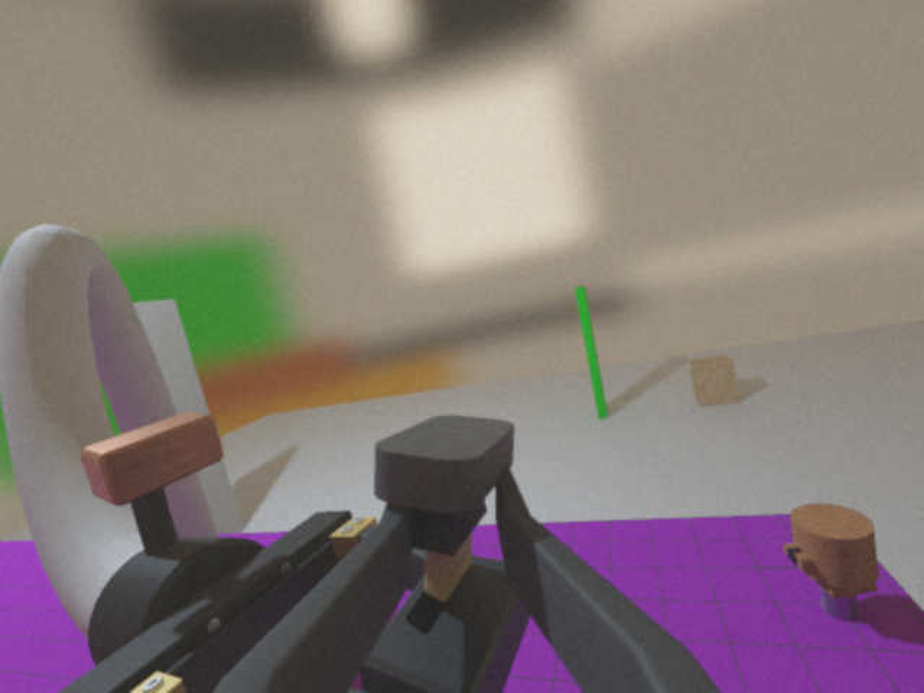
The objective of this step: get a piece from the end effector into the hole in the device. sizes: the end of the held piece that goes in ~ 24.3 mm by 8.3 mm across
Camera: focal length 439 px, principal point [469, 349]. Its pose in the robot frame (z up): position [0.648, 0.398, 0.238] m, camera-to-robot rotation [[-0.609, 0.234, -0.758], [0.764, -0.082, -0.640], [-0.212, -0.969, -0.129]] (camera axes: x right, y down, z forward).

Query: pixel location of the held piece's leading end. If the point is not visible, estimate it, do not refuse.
[447, 578]
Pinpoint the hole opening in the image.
[433, 599]
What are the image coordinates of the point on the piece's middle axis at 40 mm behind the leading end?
[451, 456]
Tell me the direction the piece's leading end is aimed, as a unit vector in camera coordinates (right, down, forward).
[-0.03, 1.00, 0.05]
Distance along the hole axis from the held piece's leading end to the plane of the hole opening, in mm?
2 mm
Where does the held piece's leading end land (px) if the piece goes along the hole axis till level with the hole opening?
[448, 584]
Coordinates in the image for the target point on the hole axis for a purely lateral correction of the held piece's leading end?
[433, 593]
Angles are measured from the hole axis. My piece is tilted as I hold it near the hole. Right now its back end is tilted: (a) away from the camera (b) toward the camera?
a
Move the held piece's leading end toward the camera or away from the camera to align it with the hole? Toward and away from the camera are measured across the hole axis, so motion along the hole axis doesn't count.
Toward
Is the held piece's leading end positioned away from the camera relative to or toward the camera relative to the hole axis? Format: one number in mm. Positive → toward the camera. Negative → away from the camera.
-6
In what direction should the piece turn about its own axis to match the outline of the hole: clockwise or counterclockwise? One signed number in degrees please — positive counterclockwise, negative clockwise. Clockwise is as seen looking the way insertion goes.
-4
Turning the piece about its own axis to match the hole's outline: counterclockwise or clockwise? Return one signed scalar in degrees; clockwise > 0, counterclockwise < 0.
+4
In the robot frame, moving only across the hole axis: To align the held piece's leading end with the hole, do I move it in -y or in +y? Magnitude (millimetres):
+y, 1 mm
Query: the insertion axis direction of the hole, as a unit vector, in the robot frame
[0.06, -0.19, -0.98]
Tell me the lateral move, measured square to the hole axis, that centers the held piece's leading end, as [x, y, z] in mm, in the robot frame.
[7.4, 0.7, 0.4]
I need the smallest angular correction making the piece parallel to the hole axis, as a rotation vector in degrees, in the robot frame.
[-3, 9, -2]
